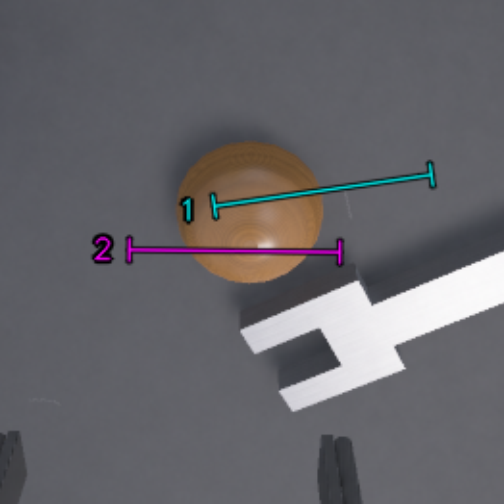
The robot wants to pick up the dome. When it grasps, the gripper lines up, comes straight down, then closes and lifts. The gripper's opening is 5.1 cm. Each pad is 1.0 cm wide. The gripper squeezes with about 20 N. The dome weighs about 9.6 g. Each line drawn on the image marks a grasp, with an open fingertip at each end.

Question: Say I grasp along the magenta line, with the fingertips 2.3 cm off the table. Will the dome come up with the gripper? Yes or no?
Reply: No
